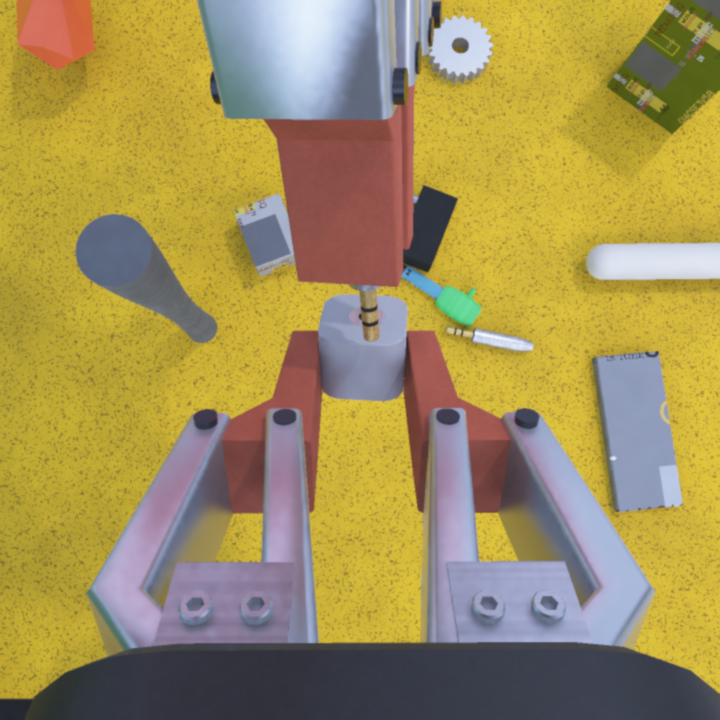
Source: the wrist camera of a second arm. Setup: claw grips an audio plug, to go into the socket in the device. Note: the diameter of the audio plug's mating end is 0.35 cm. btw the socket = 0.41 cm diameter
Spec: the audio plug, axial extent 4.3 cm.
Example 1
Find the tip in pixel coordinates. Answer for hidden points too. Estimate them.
(371,338)

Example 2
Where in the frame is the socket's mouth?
(367,316)

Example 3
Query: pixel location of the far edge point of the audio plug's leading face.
(371,335)

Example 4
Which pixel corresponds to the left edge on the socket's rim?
(358,316)

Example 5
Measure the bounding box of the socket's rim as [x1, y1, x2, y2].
[358, 311, 375, 321]

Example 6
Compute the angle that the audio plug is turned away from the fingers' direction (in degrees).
2

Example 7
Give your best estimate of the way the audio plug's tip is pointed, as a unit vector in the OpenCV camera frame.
[0.08, 0.81, 0.59]

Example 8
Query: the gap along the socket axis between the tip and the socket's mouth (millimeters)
4

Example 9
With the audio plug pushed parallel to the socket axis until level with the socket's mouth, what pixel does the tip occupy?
(371,354)

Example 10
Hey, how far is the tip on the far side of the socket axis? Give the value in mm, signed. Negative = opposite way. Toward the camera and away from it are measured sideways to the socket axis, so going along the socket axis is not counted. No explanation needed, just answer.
-15

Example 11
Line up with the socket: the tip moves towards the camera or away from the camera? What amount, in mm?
15 mm away

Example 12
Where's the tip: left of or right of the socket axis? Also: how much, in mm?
1 mm right

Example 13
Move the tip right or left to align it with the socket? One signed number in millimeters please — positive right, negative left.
-1

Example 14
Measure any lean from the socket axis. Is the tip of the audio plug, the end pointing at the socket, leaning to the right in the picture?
Yes

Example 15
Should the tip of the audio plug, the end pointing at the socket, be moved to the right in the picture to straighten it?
No

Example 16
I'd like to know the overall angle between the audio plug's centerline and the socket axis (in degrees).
5

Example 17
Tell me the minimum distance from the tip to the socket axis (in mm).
15
